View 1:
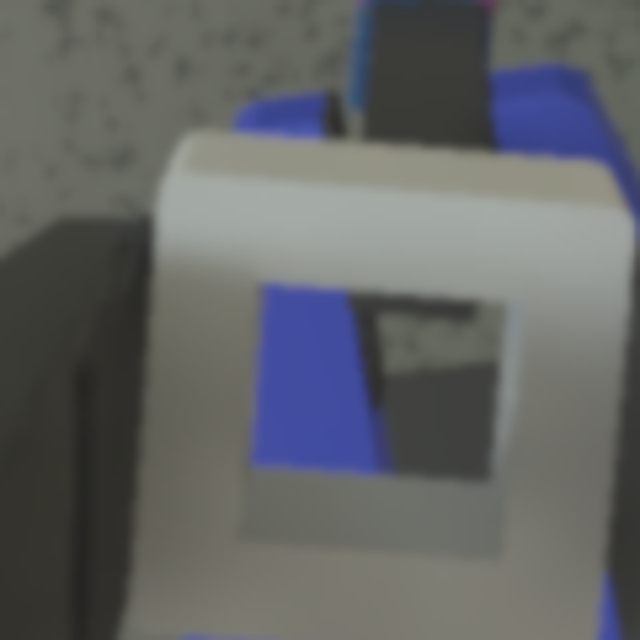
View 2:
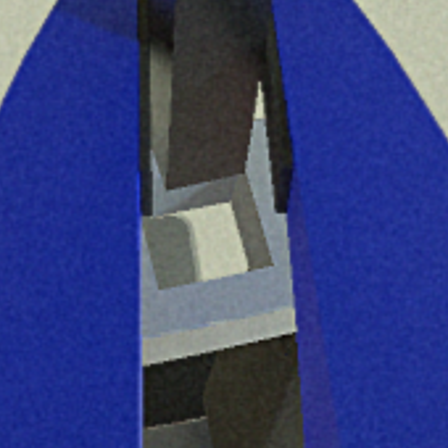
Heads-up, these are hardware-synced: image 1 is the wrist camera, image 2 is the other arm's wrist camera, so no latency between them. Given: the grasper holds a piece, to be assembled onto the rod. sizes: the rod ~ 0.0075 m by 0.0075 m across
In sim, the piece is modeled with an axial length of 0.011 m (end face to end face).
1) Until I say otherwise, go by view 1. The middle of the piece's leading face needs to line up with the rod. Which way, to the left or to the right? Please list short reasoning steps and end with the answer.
Leading end at (380, 356), rod at (417, 255)
Gap along the axis ≈ 15.3 mm
Pushed straight on, it lands at (386, 248)
Its miss has a component of 31.1 px to the left
Scale that way ≈ 17.63 px/mm
Offset = 31.1 / 17.63 = 1.8 mm
Answer: Right
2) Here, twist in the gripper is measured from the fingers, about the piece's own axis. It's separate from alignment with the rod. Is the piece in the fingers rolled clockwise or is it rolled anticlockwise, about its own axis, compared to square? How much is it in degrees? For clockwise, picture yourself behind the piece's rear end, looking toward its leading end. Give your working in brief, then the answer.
Across its leading end, its midline runs from (166, 339) to (595, 373)
Square in the fingers, that would run from (165, 348) to (596, 365)
So it's rolled about 2° clockwise
Answer: Clockwise, 2°
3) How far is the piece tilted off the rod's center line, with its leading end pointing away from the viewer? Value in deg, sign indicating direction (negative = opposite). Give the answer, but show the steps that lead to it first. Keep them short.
If it were straight, the piece would be seen about 23° from end-on
It's seen about 15° from end-on
Its rear end leans 23 - 15 = 8° toward the viewer, so its leading end points away from the viewer
Answer: 8
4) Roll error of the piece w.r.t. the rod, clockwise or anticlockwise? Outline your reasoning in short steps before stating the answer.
Across its leading end, its midline runs from (166, 339) to (595, 373)
Matched to the rod, that would run from (166, 333) to (594, 379)
So it's rolled about 2° anticlockwise
Answer: Anticlockwise
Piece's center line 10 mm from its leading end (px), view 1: (380, 414)
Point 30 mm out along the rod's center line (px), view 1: (413, 495)
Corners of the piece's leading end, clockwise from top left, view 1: (181, 127), (614, 162), (576, 581), (151, 547)
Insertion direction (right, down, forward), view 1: [0.02, -0.24, 0.97]
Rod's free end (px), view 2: (193, 148)
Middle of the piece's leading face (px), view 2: (202, 224)
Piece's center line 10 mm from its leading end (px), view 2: (193, 256)
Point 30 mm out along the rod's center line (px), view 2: (180, 290)
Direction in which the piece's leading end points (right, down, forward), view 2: [0.02, -0.53, -0.85]
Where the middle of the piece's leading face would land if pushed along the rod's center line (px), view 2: (211, 142)
